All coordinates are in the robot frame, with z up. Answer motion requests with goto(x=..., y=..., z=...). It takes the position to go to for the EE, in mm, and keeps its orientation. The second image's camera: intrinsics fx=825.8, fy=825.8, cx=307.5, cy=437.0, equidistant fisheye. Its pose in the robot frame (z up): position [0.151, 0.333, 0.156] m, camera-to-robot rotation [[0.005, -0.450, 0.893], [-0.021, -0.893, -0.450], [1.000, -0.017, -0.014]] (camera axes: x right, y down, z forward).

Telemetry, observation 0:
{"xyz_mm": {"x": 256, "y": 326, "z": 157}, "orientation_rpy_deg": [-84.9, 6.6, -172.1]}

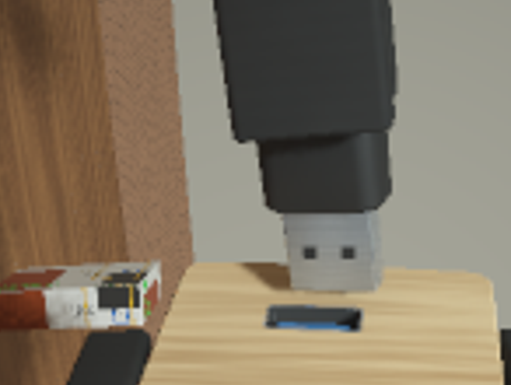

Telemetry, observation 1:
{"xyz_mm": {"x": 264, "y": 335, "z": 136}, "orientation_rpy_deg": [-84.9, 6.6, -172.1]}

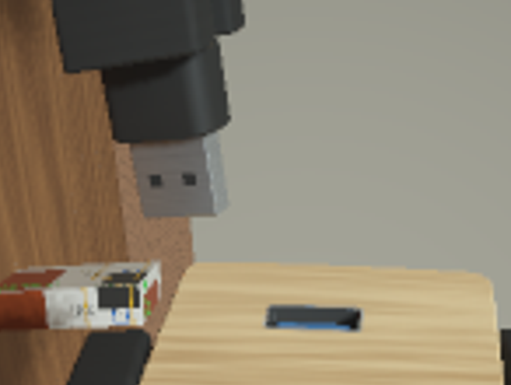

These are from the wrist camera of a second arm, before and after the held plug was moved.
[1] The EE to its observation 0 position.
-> goto(x=256, y=326, z=157)
